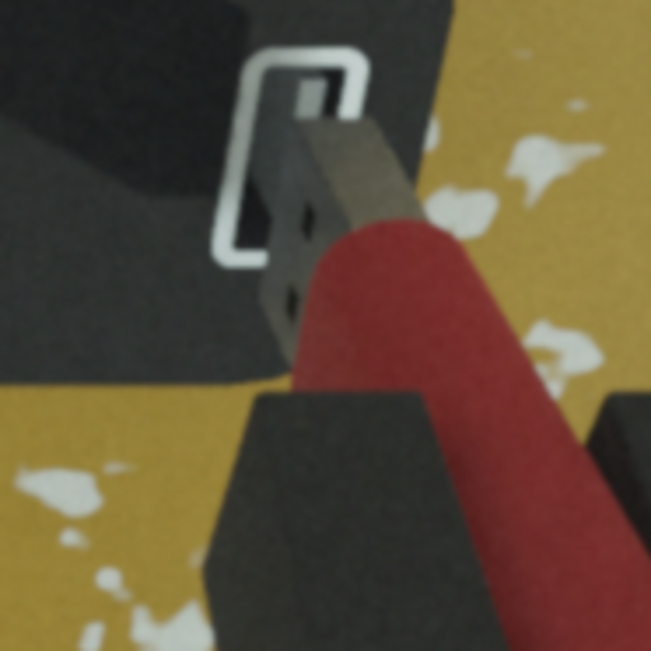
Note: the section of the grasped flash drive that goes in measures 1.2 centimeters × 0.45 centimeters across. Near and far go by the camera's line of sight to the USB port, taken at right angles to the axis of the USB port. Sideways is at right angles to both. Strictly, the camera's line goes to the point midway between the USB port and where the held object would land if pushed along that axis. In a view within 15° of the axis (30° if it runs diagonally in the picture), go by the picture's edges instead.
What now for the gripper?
It's lined up and straight, so guide it straight in.
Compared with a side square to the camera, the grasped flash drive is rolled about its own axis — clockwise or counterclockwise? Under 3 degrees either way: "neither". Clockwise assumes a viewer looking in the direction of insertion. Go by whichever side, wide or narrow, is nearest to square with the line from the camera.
clockwise
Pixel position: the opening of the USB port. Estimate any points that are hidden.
(288, 160)
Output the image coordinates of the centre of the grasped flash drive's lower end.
(313, 208)
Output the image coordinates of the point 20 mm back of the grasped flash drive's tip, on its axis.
(421, 416)
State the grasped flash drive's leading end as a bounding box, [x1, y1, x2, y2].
[256, 114, 372, 298]
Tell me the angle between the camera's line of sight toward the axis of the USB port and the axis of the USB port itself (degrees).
34
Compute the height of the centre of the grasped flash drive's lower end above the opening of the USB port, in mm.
5.4
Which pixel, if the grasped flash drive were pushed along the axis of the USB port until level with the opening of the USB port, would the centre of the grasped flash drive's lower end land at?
(288, 160)
